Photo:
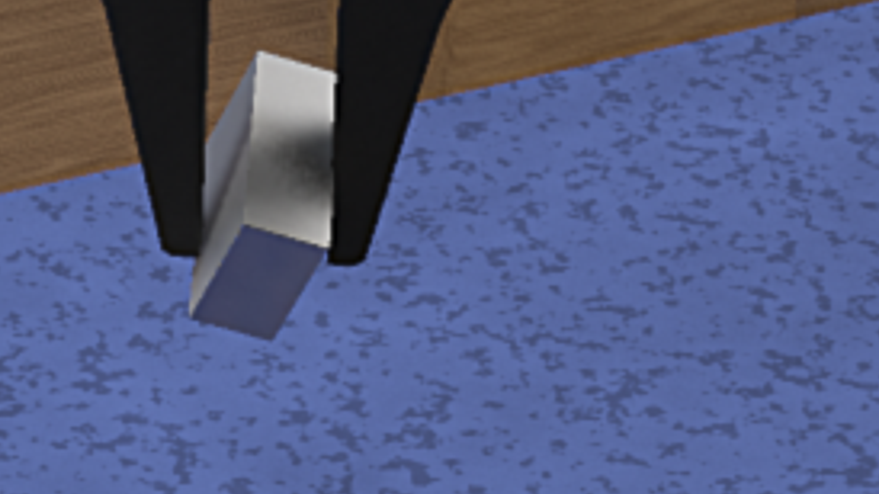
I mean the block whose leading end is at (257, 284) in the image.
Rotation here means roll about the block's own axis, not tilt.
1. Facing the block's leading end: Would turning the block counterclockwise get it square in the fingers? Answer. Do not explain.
yes

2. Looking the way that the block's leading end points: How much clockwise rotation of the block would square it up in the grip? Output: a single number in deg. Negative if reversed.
19.7

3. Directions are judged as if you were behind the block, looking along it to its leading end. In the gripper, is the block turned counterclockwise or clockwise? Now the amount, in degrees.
counterclockwise, 19.7°

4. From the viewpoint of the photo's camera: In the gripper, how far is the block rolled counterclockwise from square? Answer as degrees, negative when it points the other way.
-19.7
